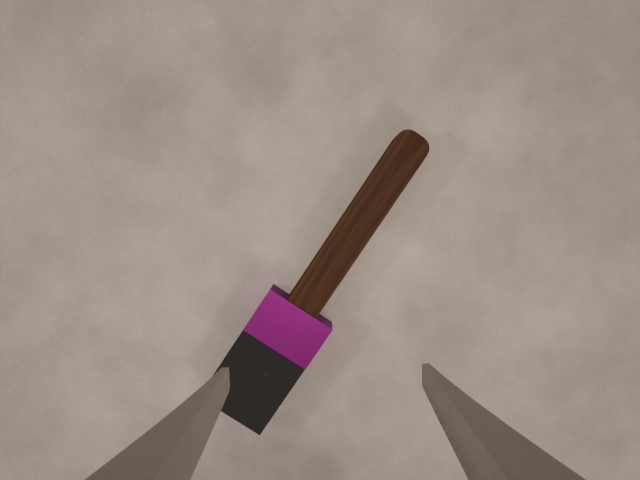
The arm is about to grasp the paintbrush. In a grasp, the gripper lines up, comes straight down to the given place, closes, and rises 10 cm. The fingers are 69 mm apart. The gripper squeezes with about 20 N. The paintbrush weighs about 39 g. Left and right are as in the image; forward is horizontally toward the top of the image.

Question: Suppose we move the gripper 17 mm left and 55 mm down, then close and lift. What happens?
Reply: The fingers miss it, and close on air.
